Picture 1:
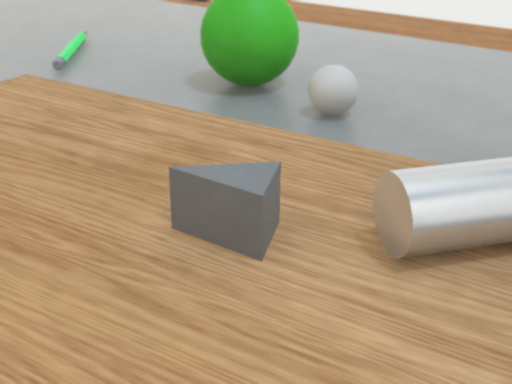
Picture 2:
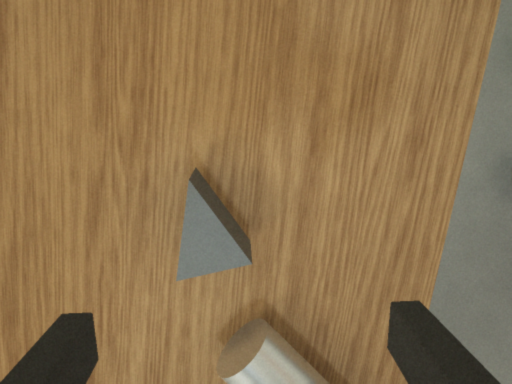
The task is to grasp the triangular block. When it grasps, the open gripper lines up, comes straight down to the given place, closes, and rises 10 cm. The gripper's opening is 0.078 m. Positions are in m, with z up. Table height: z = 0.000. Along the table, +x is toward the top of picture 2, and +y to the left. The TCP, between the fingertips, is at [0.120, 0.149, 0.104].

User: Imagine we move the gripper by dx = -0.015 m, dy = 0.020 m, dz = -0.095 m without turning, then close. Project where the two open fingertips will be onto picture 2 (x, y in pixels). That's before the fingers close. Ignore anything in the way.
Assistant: [123, 250] and [278, 245]

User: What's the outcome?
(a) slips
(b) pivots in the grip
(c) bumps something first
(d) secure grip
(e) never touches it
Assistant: d

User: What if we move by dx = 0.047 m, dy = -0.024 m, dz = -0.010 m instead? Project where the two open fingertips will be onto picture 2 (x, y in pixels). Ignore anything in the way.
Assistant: [185, 154] and [477, 147]
